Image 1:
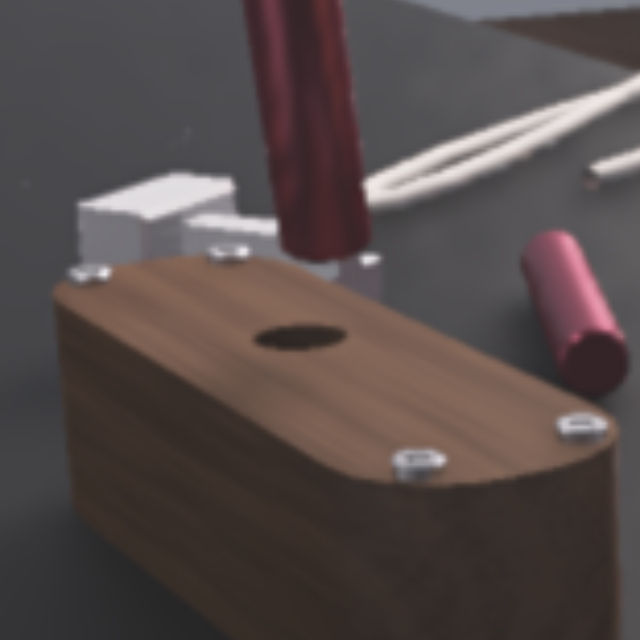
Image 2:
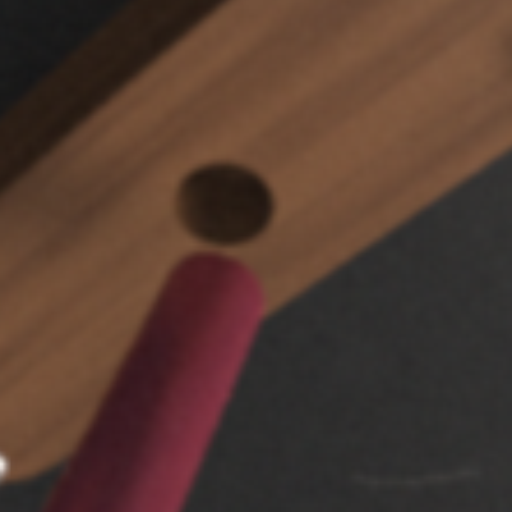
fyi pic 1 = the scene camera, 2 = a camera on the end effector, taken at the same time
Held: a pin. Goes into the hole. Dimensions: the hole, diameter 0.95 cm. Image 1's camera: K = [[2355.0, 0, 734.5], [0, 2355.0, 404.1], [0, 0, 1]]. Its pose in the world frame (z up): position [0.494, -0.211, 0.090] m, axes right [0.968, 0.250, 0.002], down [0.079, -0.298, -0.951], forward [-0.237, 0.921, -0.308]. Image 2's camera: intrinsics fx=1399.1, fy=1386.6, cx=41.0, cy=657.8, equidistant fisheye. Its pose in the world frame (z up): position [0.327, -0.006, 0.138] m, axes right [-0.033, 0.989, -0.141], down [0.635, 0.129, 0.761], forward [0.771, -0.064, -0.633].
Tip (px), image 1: (326, 245)
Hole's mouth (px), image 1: (300, 337)
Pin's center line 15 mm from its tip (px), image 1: (306, 103)
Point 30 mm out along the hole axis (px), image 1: (283, 37)
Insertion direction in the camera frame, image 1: [0.00, 0.95, 0.31]
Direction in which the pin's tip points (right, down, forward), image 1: [0.04, 0.87, 0.49]
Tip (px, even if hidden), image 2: (216, 291)
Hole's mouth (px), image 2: (223, 205)
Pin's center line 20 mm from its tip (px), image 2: (152, 425)
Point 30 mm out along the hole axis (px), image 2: (207, 404)
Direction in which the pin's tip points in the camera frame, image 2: [0.34, -0.72, 0.60]
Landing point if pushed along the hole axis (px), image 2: (220, 234)
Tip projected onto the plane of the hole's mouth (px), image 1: (331, 339)
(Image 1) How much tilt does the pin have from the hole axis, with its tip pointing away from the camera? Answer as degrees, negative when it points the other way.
11
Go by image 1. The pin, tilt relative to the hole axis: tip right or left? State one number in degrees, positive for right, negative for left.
5
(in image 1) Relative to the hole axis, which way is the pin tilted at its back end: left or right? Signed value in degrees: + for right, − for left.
-5
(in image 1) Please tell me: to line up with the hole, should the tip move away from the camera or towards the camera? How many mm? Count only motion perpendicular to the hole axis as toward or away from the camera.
1.3 mm away
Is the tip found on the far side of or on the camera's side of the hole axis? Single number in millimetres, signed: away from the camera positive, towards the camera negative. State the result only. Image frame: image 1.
-1.3
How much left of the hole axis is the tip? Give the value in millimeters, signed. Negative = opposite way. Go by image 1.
-3.1
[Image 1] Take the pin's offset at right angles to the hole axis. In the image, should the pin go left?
Yes
